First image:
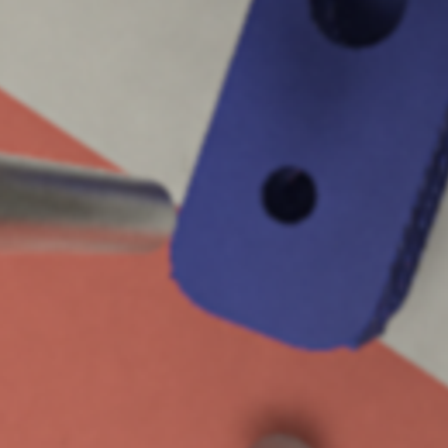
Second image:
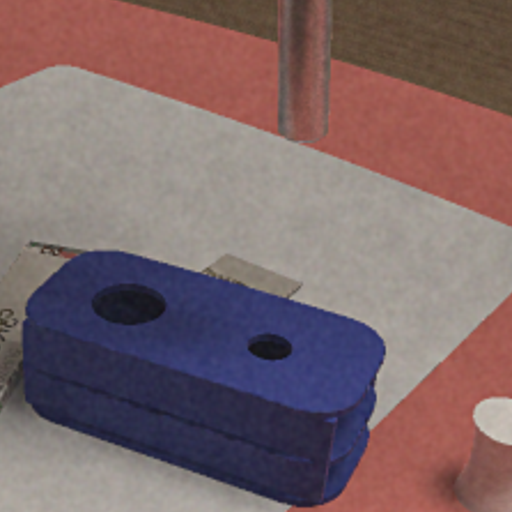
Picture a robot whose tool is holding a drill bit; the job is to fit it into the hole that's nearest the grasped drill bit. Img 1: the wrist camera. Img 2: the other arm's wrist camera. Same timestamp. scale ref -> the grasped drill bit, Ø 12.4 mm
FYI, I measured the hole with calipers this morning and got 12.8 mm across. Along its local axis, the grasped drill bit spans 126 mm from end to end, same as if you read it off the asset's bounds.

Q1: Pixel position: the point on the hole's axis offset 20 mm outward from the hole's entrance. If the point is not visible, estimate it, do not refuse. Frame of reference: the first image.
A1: (257, 196)
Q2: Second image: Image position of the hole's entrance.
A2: (269, 346)
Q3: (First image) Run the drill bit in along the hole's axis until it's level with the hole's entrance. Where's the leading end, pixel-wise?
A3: (274, 206)
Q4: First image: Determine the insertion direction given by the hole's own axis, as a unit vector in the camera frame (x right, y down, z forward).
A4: [0.16, 0.00, 0.99]
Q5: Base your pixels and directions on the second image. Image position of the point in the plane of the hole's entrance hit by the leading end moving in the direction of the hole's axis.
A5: (278, 354)
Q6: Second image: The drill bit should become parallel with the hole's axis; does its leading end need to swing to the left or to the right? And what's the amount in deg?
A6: Left, 4 degrees
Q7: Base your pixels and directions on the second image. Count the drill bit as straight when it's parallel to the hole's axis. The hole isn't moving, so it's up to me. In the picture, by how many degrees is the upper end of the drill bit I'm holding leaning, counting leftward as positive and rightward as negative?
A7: 4°
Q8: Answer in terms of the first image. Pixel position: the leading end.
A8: (142, 216)
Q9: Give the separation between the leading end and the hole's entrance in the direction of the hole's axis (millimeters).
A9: 66.4 mm
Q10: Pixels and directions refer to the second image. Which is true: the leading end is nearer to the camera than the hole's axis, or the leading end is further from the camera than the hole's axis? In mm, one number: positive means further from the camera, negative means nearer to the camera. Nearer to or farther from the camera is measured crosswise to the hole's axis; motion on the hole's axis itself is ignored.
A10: -3.0
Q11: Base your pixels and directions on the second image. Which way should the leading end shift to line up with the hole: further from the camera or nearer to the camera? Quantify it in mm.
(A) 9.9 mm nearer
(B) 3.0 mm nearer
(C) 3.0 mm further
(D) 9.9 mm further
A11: C
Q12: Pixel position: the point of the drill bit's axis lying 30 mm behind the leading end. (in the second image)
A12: (304, 20)
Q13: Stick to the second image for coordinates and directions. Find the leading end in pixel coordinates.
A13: (302, 134)
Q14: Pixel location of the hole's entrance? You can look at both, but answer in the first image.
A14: (288, 195)
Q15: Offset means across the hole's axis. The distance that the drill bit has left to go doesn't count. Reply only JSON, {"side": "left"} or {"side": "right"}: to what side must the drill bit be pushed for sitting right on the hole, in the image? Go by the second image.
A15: {"side": "left"}
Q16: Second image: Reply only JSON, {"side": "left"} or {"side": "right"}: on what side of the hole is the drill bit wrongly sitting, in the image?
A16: {"side": "right"}
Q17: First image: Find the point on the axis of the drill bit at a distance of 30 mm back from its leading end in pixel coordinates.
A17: (40, 206)
